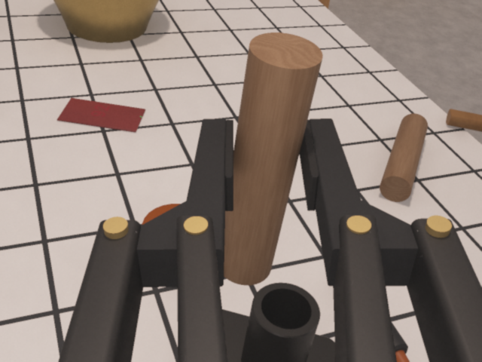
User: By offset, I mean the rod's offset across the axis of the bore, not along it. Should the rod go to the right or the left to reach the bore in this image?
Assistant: The right
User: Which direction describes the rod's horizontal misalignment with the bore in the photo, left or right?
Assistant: Left
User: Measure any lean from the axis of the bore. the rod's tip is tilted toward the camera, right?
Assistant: no
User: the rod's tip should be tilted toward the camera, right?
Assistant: yes
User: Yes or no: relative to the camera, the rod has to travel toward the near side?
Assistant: No
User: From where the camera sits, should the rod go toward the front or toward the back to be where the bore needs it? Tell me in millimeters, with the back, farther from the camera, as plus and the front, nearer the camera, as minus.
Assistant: +10 mm
